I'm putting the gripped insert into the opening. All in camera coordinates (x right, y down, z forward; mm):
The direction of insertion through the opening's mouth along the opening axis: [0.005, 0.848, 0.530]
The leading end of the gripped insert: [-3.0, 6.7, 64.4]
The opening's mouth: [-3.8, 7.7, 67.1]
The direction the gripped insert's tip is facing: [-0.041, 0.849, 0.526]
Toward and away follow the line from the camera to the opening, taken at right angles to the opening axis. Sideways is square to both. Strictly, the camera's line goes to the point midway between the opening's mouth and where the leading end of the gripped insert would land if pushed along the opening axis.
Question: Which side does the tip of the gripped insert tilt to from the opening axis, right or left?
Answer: Left

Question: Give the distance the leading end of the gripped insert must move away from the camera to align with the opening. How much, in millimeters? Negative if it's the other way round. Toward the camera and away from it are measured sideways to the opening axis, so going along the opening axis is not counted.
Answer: 1.8

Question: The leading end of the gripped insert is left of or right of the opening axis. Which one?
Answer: Right

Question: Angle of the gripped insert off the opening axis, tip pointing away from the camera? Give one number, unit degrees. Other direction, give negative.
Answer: 0
